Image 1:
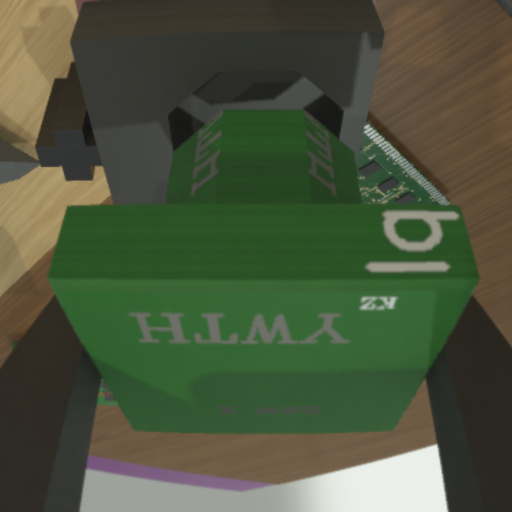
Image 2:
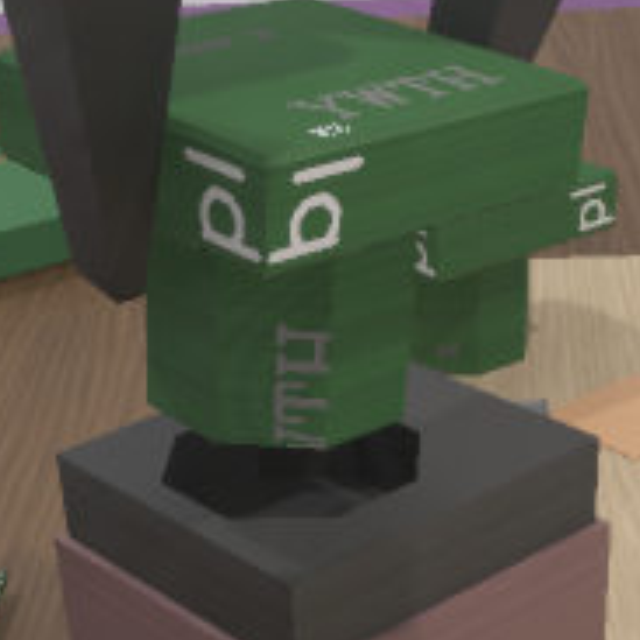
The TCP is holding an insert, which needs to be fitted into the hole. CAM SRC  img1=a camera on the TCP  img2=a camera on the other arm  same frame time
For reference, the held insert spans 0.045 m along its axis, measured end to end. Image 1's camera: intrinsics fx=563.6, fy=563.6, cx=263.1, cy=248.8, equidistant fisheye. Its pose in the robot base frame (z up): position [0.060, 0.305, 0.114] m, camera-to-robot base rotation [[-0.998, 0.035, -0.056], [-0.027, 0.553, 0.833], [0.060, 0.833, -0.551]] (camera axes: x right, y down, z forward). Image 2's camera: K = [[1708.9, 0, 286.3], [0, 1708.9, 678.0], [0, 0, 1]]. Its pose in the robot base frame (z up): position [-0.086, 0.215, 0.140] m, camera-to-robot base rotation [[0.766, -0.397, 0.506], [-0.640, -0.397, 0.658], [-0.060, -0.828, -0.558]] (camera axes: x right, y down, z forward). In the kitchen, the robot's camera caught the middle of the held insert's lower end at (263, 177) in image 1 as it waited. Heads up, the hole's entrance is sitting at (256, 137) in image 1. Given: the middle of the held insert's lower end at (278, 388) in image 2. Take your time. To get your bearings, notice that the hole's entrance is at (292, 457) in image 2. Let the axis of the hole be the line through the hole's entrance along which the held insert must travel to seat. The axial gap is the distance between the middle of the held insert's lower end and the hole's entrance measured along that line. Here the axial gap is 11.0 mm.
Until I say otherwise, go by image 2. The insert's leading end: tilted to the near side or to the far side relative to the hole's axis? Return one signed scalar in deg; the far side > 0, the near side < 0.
1
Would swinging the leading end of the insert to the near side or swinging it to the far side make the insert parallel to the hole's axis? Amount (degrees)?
Near side, 1°
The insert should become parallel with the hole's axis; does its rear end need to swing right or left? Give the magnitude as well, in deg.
Left, 5°
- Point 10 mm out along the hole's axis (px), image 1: (258, 171)
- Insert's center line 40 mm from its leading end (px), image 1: (263, 352)
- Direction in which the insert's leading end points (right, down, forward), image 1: [0.00, -0.79, 0.61]
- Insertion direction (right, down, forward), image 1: [-0.06, -0.83, 0.55]
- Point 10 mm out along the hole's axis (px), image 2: (288, 394)
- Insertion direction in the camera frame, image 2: [0.06, 0.83, 0.56]
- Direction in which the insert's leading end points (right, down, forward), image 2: [-0.03, 0.82, 0.57]
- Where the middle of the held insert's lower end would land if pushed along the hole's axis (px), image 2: (283, 457)
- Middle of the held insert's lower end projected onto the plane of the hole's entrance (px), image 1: (260, 139)
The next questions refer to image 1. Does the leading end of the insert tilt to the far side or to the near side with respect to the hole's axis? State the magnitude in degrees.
Far side, 4°
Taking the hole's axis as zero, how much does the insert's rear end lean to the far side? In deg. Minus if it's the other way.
-4
